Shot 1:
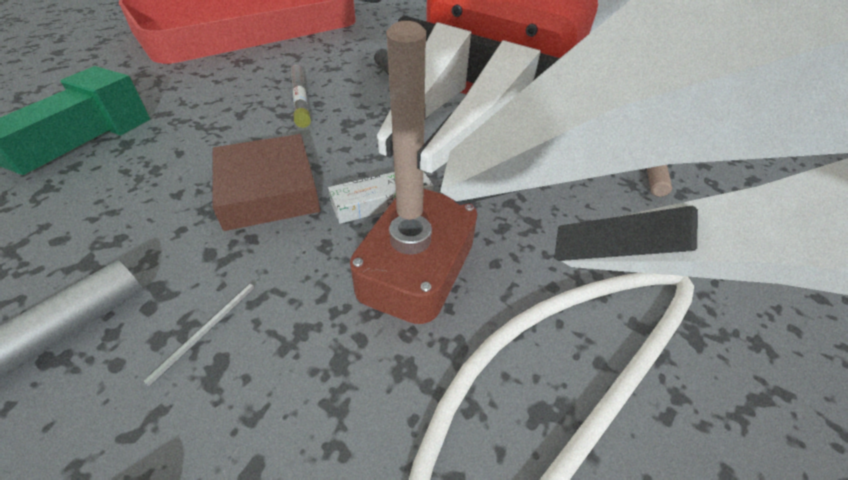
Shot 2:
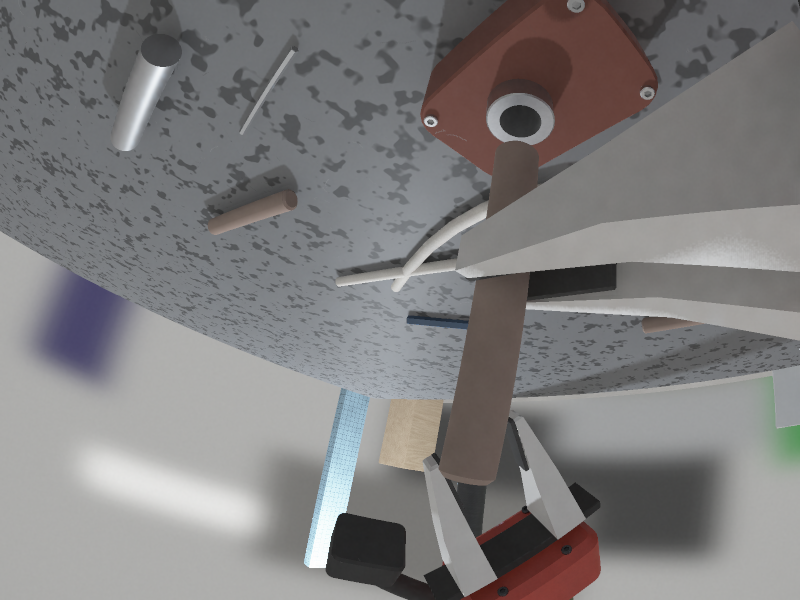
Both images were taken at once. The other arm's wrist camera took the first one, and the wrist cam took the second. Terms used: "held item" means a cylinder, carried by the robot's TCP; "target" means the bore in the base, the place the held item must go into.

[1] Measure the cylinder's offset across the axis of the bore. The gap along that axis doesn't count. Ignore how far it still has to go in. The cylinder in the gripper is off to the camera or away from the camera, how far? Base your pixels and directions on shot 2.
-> Away from the camera, 1.3 mm.

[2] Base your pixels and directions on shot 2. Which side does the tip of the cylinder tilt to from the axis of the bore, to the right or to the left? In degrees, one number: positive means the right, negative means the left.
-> 4

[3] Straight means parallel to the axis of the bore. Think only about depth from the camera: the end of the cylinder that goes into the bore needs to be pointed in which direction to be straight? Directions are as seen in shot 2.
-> Away from the camera

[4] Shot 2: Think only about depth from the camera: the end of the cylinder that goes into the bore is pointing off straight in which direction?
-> Toward the camera

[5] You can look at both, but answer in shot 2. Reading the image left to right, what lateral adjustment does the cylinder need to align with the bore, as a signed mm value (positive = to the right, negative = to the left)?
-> +0.9 mm

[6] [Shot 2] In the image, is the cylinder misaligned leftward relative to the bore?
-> Yes
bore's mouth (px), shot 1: (410, 227)
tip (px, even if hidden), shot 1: (409, 211)
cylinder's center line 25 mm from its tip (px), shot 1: (409, 167)
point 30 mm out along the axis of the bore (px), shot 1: (411, 173)
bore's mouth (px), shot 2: (520, 121)
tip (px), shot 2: (517, 152)
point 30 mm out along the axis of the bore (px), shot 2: (520, 205)
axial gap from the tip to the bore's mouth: 11.2 mm
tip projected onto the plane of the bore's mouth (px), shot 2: (517, 125)
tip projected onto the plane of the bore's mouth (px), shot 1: (409, 229)

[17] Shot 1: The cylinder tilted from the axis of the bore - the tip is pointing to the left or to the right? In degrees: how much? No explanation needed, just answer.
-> 1° right

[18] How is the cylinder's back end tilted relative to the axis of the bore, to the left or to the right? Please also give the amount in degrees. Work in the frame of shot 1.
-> 1° left
